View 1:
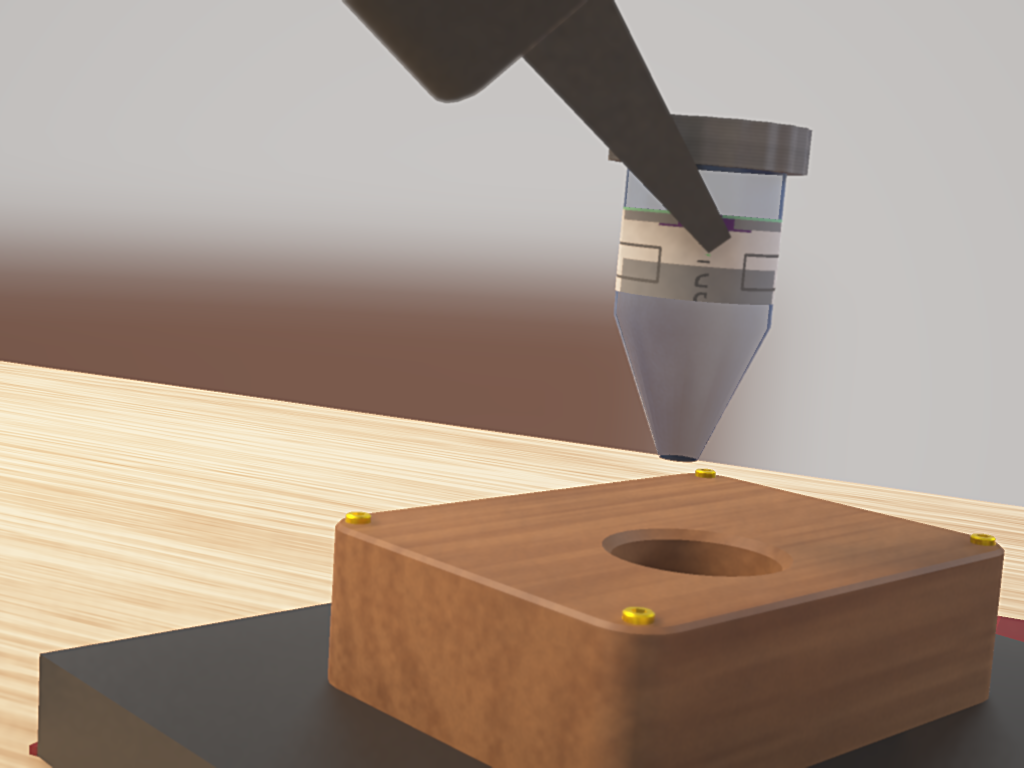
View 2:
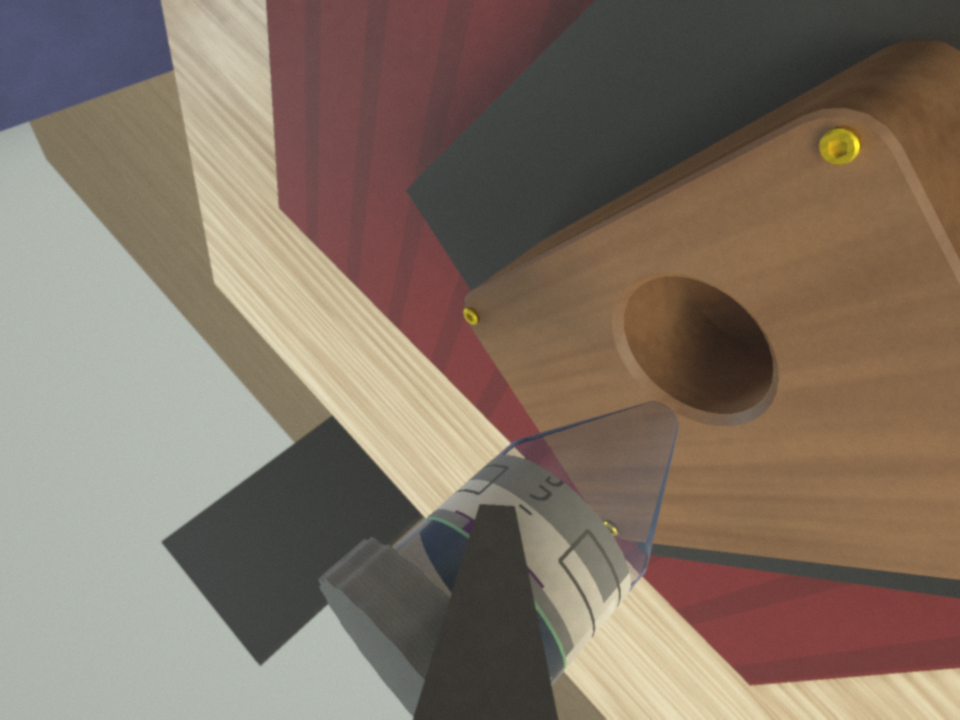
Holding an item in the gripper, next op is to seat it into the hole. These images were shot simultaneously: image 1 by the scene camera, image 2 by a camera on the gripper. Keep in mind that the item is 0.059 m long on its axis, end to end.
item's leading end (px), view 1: (678, 458)
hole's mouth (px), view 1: (696, 551)
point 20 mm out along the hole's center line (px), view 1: (705, 441)
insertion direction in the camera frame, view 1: [-0.06, 0.99, 0.13]
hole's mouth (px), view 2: (687, 352)
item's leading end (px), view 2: (661, 417)
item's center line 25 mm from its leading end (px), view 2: (570, 511)
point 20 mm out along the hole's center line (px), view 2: (627, 414)
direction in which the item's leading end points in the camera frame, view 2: [0.70, -0.54, 0.48]
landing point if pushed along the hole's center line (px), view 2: (710, 364)
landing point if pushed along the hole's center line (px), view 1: (670, 549)

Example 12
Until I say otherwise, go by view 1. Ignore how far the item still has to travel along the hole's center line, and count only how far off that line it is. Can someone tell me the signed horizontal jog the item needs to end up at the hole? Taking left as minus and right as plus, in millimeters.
+4.6 mm

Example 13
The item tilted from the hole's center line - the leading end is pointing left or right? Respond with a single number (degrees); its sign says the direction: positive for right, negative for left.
-1.0

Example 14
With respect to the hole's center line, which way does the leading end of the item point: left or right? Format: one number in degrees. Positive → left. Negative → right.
1.0
